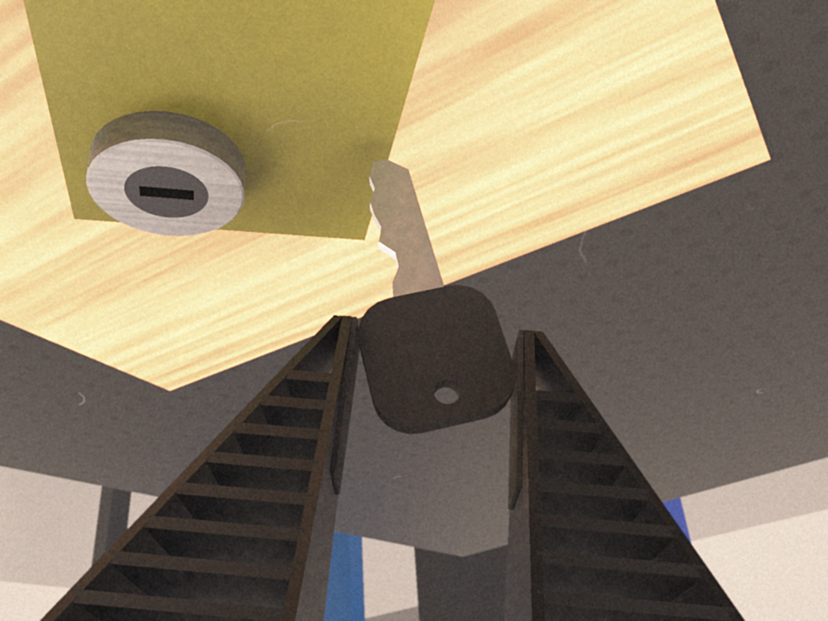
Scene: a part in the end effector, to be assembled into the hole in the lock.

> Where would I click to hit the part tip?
[380, 164]
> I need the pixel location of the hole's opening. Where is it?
[166, 193]
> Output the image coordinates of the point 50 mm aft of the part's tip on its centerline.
[453, 419]
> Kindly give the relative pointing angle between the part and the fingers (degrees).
19°
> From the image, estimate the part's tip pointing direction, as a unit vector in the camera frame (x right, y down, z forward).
[-0.24, -0.86, 0.45]
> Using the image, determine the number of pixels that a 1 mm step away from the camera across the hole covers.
3.5
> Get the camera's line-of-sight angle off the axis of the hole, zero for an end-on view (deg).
52°
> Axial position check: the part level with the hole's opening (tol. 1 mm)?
yes
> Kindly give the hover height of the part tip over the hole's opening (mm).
0.4 mm
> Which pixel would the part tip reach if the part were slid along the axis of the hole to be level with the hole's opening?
[380, 162]
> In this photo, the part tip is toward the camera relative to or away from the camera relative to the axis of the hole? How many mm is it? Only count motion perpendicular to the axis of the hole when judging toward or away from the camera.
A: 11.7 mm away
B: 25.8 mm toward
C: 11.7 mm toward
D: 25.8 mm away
C
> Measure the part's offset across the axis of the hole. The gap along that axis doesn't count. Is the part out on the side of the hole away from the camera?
No
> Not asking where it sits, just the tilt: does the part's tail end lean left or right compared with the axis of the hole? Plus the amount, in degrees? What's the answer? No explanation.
right, 10°
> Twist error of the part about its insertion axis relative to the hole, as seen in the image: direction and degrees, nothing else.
counterclockwise 12°
